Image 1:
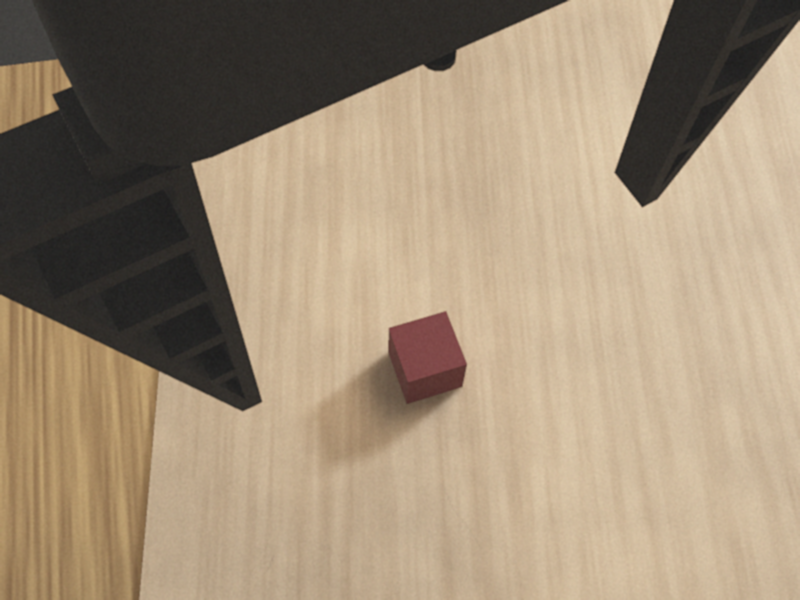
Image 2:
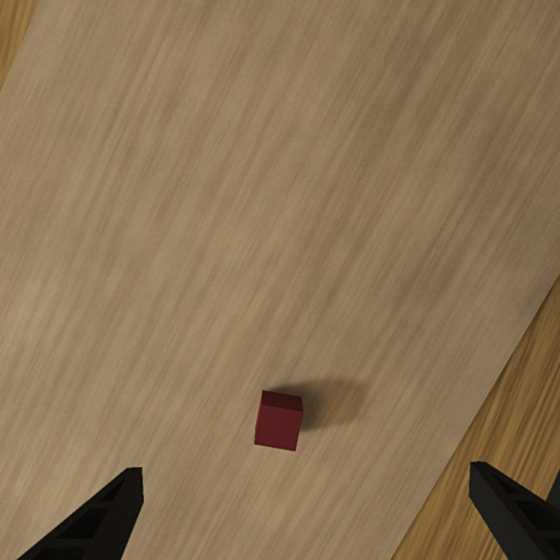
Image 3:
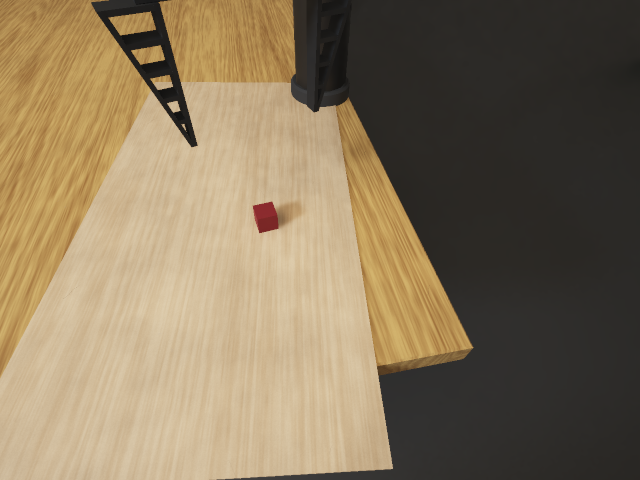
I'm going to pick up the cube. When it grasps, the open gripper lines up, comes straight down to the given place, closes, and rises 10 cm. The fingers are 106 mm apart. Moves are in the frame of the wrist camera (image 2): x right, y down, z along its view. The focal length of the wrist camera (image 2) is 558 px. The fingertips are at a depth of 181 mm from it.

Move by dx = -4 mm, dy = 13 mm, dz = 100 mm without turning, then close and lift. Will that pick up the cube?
Yes.
